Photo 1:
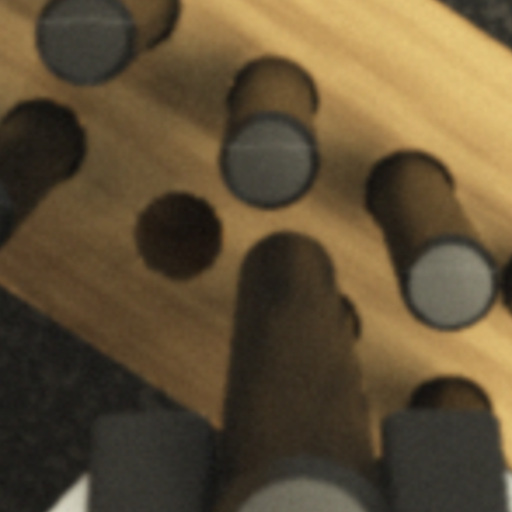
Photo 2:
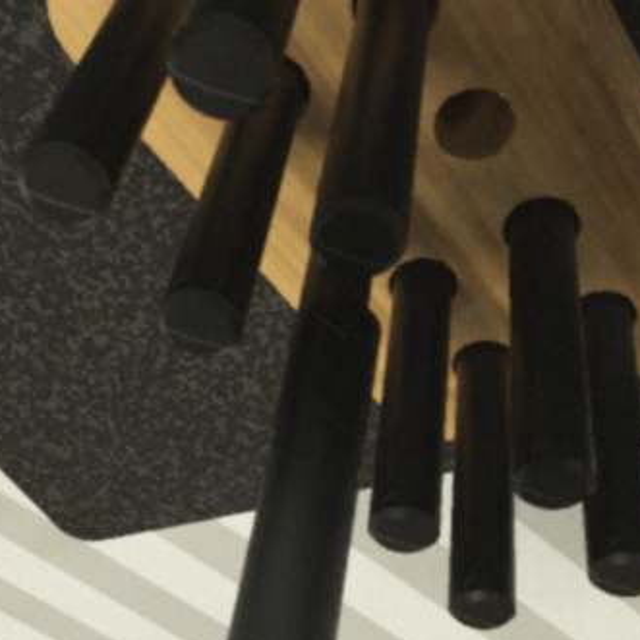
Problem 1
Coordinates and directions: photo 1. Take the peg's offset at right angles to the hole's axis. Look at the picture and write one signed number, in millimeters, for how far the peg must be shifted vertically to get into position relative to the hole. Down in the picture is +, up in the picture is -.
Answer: +4 mm
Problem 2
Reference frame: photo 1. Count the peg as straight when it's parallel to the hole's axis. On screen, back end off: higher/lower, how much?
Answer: Higher, 2°
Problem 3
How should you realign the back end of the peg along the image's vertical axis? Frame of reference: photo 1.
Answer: Tilt it down
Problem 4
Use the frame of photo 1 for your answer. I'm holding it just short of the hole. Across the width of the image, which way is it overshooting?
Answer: To the right.
